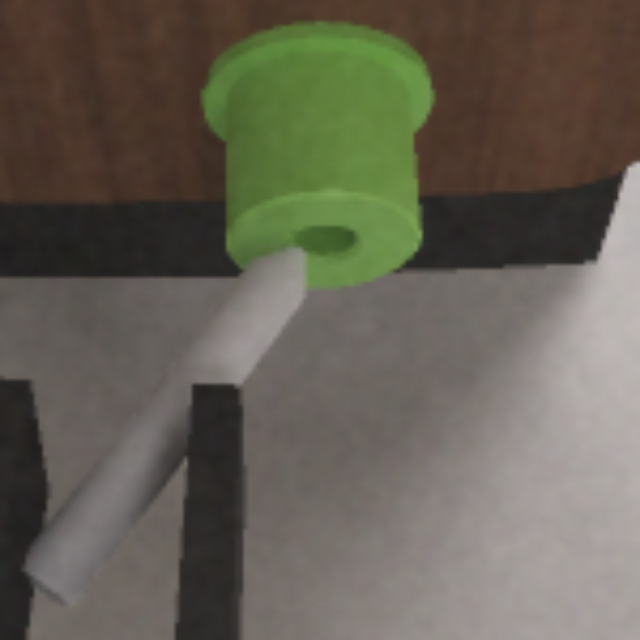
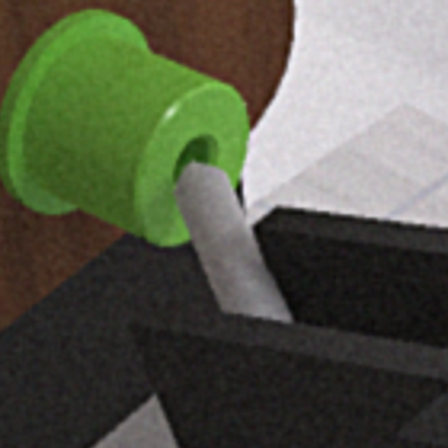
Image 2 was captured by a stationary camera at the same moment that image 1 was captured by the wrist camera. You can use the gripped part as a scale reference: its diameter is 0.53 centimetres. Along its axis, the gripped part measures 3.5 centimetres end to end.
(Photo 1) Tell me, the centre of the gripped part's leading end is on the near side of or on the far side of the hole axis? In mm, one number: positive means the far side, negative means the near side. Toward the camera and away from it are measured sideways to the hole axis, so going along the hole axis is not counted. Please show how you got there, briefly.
Photo 1: tip at (298,251), hole at (324,245)
Photo 2: tip at (192,168), hole at (195,166)
Let g be the gap along the axis, d the offset away from photo 1's camera, and s the offset to the right in photo 1
s ≈ -2.1 mm
In photo 1 it looks 0.4 mm out along the axis: 0.87 g + 0.49 d = 0.4
In photo 2 it looks 0.3 mm across the axis (down is positive): 0.67 d - 0.74 s = 0.3
Solving: g = 1.5 mm, d = -1.9 mm
Final answer: -1.9

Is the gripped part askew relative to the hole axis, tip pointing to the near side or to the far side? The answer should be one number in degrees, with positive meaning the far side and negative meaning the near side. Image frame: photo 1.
-1

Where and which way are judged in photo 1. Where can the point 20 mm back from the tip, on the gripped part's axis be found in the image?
(157,438)

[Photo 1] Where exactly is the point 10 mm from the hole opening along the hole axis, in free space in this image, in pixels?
(328,351)

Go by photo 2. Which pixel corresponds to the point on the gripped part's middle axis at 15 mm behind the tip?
(236,268)

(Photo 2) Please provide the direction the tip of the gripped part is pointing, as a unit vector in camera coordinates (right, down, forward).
[-0.35, -0.63, 0.69]

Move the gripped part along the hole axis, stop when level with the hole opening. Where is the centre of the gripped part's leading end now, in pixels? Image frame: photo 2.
(179,162)

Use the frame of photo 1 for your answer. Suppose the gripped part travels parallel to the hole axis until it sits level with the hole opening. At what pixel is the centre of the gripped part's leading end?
(298,234)

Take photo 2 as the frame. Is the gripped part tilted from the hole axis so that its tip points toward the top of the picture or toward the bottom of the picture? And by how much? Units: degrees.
26° up

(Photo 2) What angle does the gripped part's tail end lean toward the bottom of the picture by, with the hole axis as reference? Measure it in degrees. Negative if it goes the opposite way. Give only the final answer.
26
